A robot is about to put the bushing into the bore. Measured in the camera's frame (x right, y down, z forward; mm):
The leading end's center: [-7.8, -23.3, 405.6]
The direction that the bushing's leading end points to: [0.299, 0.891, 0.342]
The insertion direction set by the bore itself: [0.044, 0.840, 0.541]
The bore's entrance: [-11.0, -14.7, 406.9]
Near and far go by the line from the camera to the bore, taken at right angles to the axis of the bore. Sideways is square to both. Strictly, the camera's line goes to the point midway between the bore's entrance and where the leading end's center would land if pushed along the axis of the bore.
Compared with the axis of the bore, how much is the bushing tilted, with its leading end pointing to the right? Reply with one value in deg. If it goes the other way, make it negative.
14
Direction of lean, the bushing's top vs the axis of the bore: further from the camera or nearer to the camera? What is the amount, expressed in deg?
12° further
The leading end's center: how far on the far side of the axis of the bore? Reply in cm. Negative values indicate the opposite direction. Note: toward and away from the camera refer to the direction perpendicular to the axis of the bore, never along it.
0.34
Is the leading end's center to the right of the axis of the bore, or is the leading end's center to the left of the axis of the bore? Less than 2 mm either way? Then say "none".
right
